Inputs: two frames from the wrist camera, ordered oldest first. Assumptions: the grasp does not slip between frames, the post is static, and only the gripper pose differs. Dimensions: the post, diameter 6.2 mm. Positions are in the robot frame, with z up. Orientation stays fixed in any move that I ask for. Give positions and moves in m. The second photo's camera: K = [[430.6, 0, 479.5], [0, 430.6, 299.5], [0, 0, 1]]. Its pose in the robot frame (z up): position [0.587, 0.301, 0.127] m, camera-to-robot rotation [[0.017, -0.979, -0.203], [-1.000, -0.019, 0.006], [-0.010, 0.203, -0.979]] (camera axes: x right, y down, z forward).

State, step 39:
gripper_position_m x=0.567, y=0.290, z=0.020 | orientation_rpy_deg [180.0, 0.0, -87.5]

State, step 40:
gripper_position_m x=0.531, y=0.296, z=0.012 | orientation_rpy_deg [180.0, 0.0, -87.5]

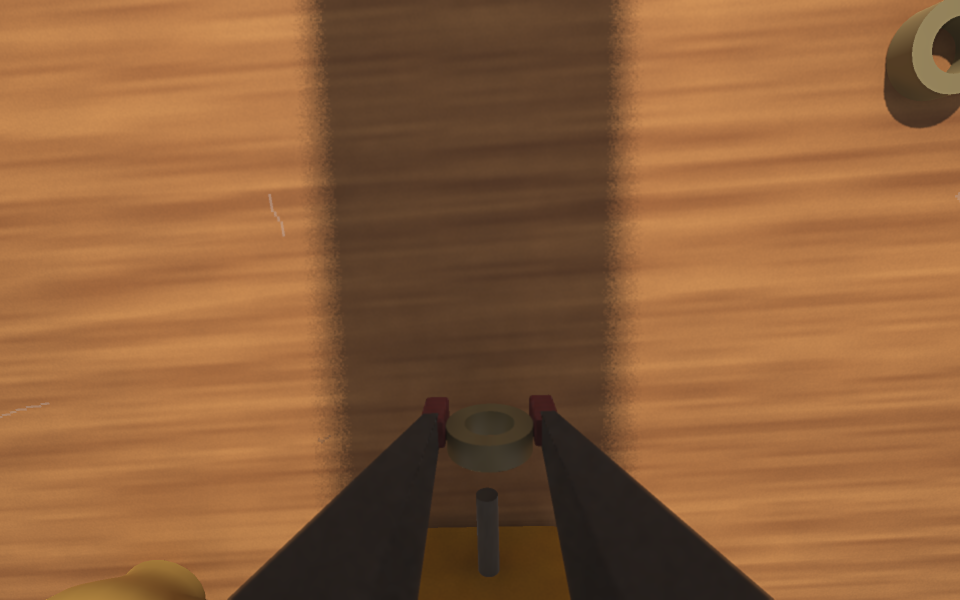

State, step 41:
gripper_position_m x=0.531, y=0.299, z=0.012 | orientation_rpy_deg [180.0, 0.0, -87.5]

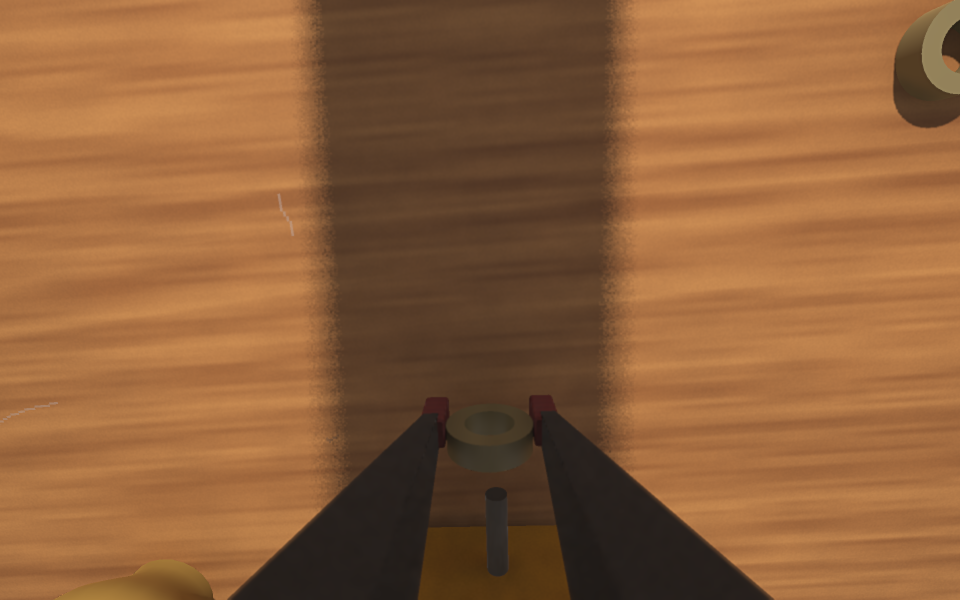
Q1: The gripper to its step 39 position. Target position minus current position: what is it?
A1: x=0.036, y=-0.009, z=0.008
